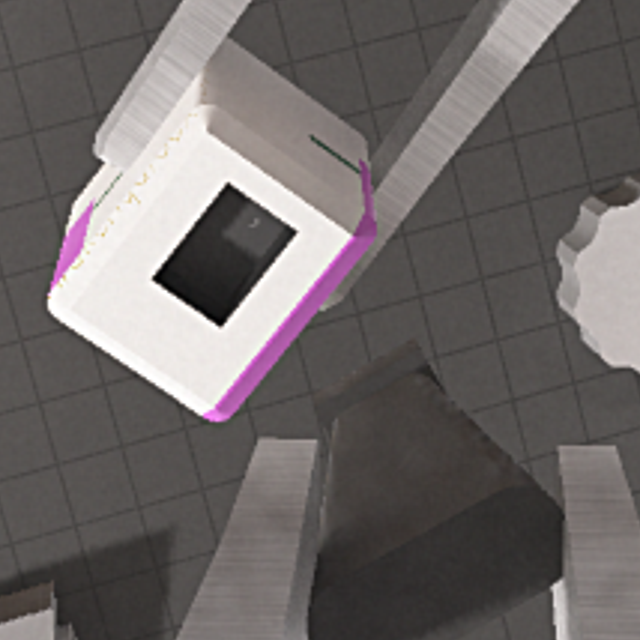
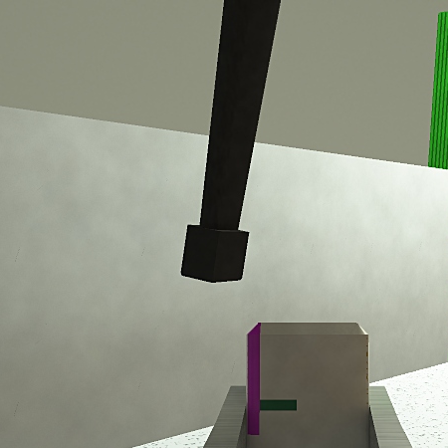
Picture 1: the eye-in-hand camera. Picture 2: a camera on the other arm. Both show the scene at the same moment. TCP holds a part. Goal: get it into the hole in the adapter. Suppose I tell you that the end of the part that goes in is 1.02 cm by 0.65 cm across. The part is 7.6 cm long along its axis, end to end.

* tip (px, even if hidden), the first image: (381, 397)
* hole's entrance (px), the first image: (224, 255)
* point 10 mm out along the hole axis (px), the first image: (221, 295)
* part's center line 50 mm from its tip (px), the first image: (414, 501)
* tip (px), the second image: (211, 278)
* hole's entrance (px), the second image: (308, 324)
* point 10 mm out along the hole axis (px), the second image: (308, 268)
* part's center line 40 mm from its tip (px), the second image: (245, 48)
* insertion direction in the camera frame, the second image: [0.00, 1.00, -0.08]
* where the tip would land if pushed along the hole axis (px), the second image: (211, 324)
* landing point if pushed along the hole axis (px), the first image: (377, 361)

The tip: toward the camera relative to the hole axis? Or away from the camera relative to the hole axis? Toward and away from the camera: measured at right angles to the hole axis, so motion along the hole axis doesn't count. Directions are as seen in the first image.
away

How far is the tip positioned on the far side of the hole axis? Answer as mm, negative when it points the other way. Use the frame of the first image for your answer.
10.7

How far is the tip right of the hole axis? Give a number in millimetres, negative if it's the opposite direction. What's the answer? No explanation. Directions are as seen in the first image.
13.6

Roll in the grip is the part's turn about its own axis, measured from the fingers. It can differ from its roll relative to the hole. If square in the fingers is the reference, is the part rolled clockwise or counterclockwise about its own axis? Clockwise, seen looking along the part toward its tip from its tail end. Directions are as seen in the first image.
counterclockwise

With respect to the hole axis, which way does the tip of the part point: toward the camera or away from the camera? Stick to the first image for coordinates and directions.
away

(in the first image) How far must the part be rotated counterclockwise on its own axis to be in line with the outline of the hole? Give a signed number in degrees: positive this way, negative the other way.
24

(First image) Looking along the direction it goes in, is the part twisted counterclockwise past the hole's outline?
No.
